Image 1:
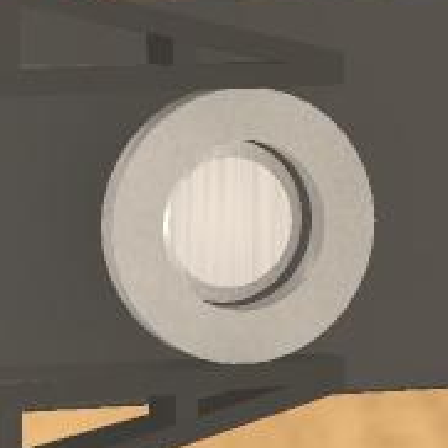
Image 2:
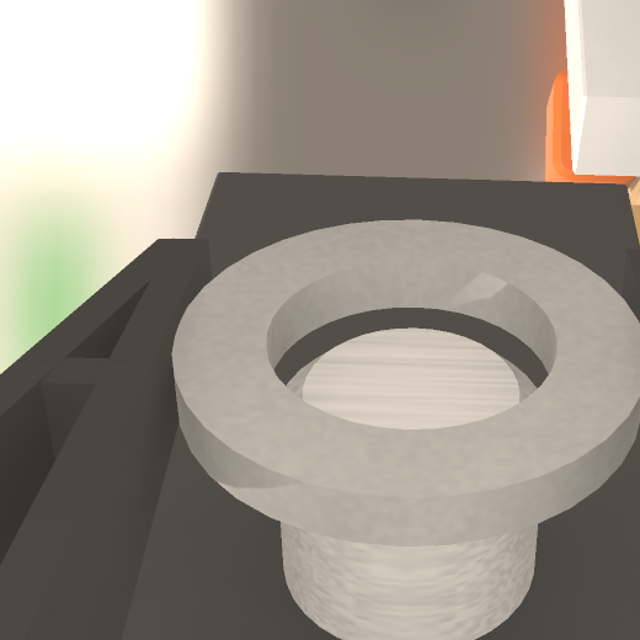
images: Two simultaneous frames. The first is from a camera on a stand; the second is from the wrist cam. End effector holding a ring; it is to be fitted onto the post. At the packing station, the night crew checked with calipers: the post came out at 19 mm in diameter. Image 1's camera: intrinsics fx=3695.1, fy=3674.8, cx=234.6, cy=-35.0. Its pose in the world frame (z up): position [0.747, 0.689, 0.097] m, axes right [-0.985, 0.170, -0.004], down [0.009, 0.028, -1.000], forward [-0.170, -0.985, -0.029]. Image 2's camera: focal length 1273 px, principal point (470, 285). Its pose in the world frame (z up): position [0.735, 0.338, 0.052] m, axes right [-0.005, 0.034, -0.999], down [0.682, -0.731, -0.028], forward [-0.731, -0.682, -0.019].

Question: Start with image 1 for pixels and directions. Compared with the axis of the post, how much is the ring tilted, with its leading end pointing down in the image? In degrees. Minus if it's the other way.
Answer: 0

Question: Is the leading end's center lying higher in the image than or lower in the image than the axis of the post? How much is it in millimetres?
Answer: 0.0 mm

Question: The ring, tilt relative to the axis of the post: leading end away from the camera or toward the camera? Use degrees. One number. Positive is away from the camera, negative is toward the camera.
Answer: 0

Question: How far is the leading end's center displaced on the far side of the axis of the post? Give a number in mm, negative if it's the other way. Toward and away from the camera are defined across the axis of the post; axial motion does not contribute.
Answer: 0.1
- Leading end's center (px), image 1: (232, 222)
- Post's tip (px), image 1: (230, 222)
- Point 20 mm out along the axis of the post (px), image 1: (291, 238)
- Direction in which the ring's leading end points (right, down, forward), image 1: [-0.34, -0.03, 0.94]
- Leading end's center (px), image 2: (411, 386)
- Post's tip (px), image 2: (411, 390)
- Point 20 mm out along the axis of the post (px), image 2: (414, 128)
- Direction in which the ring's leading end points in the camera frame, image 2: [-0.04, 0.84, 0.54]
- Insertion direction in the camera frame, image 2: [-0.03, 0.84, 0.54]
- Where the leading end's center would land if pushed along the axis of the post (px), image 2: (411, 388)
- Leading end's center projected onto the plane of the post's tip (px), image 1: (231, 222)

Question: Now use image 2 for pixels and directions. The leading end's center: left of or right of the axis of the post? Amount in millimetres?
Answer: 0.0 mm

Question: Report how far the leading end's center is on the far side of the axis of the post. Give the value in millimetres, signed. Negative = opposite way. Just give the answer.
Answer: 0.2

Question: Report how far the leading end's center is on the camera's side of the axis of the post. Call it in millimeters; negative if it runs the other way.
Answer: -0.2
